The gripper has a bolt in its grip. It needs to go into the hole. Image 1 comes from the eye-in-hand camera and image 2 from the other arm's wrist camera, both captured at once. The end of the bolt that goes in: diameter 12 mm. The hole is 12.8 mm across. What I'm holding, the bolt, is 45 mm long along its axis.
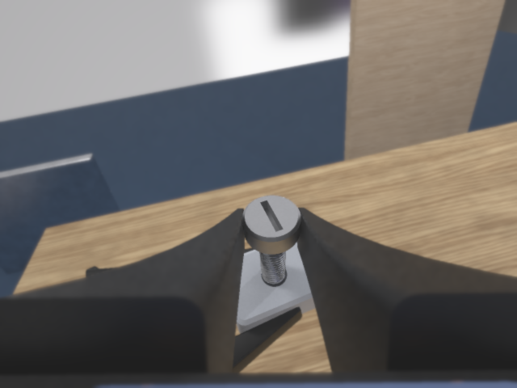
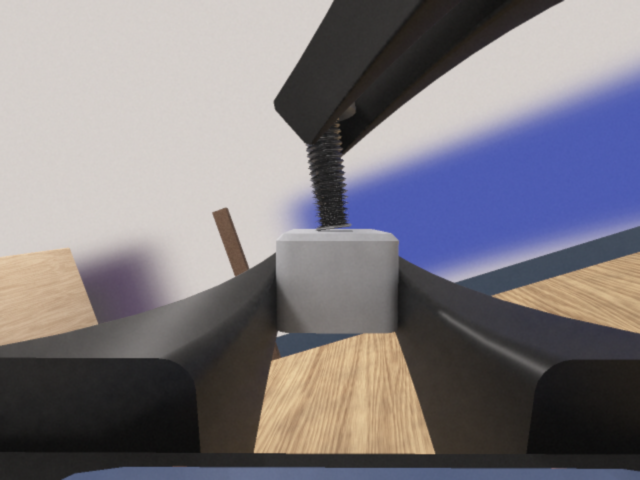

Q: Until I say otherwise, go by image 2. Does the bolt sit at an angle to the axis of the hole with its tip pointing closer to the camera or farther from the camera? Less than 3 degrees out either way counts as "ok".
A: ok
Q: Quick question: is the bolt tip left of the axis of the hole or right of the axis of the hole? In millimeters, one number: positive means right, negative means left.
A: -0.2
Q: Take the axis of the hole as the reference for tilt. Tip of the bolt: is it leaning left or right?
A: Right.
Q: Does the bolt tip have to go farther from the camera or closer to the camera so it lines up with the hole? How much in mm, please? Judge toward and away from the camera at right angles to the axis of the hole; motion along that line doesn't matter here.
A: 0.3 mm farther
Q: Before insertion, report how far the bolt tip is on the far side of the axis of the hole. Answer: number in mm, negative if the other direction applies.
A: -0.3
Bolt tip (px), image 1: (273, 273)
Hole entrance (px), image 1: (274, 274)
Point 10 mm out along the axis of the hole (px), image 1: (274, 266)
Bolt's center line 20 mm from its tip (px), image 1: (272, 251)
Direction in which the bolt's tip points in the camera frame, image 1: [0.05, 0.67, 0.74]
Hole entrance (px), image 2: (334, 230)
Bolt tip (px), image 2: (334, 228)
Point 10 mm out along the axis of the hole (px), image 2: (334, 199)
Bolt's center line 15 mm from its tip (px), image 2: (328, 182)
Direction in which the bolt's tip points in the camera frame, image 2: [0.12, 0.99, 0.05]
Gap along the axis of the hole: 0.8 mm
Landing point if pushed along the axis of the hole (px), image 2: (333, 230)
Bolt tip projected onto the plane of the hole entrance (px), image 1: (273, 273)
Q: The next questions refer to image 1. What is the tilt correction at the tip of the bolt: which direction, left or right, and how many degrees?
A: Left, 3°
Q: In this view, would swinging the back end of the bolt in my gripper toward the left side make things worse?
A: Yes
